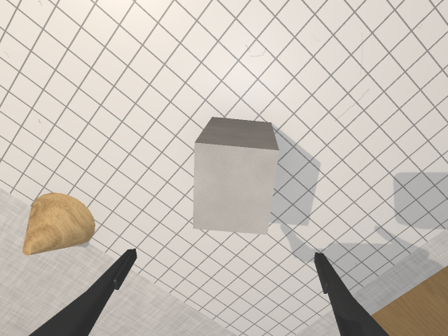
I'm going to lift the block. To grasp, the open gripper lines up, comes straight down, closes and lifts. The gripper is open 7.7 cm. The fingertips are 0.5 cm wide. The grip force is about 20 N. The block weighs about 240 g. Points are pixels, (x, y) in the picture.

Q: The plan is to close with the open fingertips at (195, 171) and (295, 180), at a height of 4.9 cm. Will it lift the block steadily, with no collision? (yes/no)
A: yes
